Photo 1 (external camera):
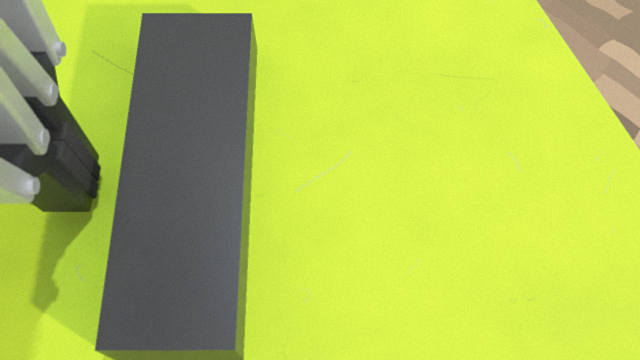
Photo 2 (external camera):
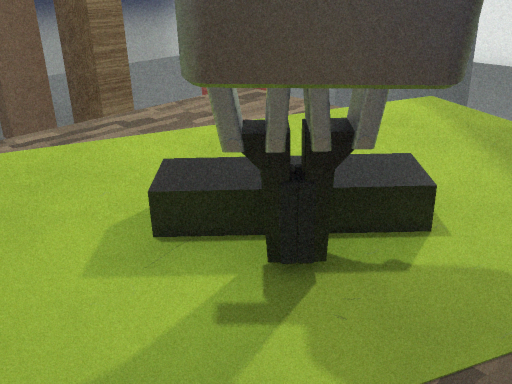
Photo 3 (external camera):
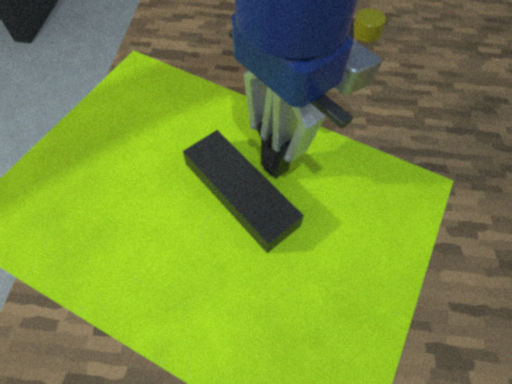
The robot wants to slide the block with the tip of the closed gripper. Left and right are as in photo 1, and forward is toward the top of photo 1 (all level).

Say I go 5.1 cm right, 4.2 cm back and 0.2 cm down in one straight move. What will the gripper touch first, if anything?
The block
